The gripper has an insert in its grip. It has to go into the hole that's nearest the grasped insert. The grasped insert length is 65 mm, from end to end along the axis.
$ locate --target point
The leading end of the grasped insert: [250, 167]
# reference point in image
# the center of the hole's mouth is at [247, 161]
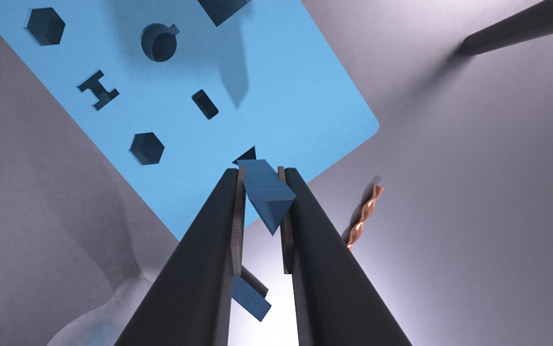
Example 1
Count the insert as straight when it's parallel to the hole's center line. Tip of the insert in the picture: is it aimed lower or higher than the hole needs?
higher

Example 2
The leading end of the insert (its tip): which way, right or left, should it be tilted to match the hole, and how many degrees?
Right, 8°

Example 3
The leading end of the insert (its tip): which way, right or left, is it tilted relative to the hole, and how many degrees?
Left, 8°

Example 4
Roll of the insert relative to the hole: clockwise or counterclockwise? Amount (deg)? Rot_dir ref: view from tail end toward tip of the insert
36 degrees clockwise

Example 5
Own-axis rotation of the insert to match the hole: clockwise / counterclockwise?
counterclockwise
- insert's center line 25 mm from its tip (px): [256, 179]
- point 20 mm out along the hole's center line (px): [246, 165]
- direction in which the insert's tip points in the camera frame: [-0.19, -0.22, 0.96]

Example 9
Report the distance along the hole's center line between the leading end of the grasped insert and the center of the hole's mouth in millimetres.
Unclear from nearly end-on: roughly 18 to 36 mm. A look from the side would settle it.
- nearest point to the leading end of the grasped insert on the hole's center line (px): [245, 167]
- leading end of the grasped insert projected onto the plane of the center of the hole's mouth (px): [252, 161]
